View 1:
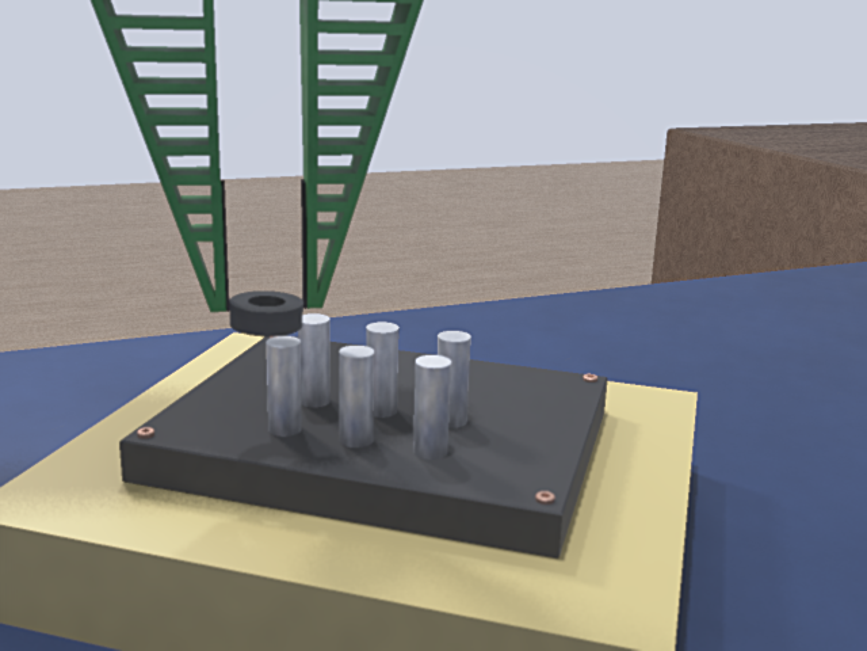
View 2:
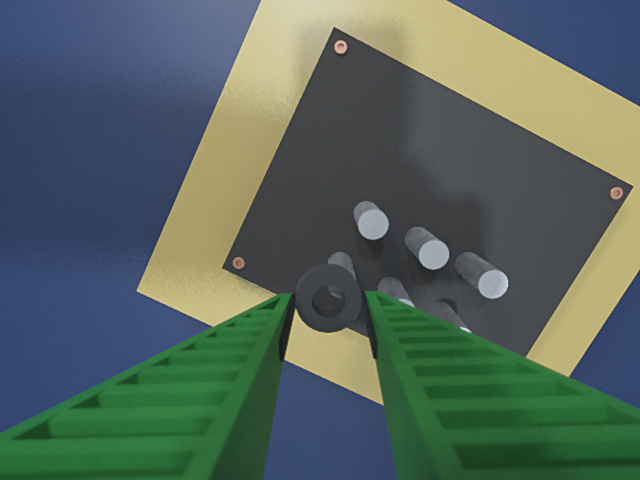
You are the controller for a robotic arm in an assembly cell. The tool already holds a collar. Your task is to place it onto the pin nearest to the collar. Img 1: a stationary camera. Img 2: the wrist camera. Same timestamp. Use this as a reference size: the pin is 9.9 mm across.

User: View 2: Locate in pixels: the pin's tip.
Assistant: (342, 284)

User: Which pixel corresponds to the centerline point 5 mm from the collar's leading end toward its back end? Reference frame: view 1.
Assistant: (266, 308)

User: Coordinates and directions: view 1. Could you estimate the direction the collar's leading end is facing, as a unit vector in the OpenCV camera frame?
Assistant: [-0.07, 0.95, 0.31]

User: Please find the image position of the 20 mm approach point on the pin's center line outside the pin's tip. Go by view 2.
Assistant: (344, 304)

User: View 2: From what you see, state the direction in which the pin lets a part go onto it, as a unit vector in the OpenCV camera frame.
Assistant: [0.01, -0.19, 0.98]

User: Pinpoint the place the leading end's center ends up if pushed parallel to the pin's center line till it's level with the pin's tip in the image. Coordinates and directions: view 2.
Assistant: (327, 288)

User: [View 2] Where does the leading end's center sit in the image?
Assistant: (327, 294)

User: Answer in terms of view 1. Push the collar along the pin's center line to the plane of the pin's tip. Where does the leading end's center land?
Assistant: (266, 344)

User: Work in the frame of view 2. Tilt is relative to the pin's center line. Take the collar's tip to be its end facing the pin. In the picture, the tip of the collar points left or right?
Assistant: left

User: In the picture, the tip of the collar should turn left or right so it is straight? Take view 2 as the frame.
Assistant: right

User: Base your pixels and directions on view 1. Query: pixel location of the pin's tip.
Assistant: (283, 341)

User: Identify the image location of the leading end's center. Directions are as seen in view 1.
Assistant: (266, 325)

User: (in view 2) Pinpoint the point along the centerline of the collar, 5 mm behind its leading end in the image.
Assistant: (328, 299)

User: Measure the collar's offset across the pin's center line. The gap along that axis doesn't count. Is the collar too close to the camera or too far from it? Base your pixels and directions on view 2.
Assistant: Too far

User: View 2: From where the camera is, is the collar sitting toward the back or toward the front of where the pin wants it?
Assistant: back
